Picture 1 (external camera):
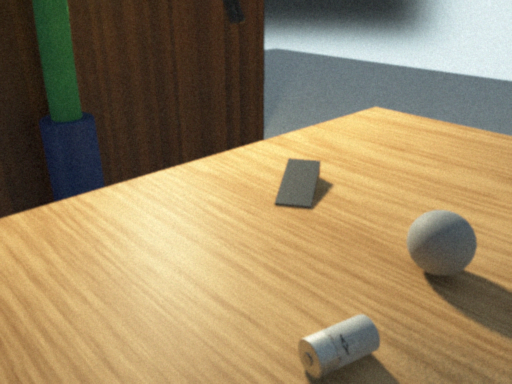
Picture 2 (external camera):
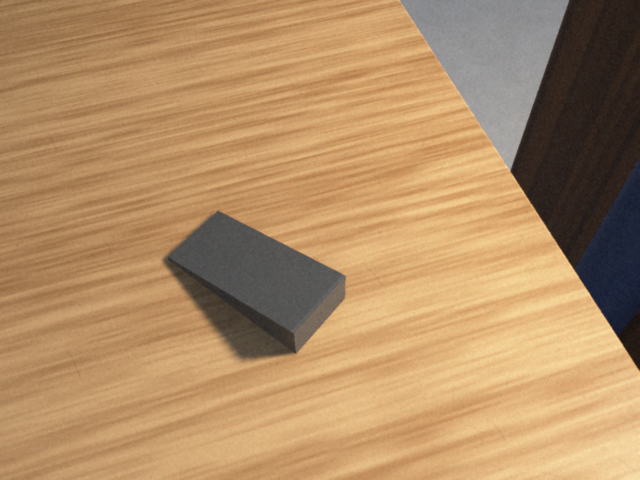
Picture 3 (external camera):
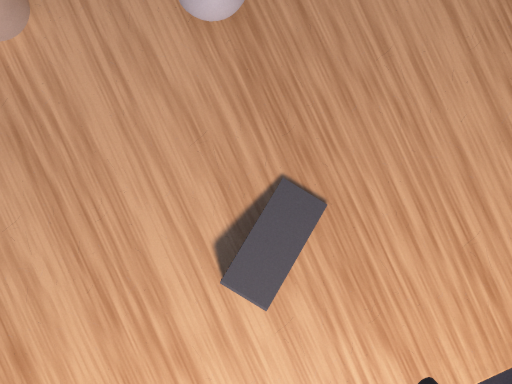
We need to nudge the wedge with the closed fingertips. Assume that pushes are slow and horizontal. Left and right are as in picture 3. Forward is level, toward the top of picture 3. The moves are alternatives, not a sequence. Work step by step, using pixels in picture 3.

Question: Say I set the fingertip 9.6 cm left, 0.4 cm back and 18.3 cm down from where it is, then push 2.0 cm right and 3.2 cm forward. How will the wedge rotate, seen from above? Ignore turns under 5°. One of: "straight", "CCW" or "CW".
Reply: Center of mass: [266, 255]
Path: [226, 318] to [251, 277]
Looking along the push, its line passes 0.2 cm left of the center of mass.
That leaves almost no lever to turn it.
Answer: straight

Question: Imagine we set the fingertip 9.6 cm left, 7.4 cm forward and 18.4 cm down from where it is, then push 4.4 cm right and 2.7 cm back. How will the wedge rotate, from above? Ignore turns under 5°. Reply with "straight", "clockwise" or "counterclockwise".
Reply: Center of mass: [266, 255]
Path: [226, 218] to [281, 252]
Looking along the push, its line passes 0.8 cm left of the center of mass.
Pushing on the left turns it clockwise.
Answer: clockwise
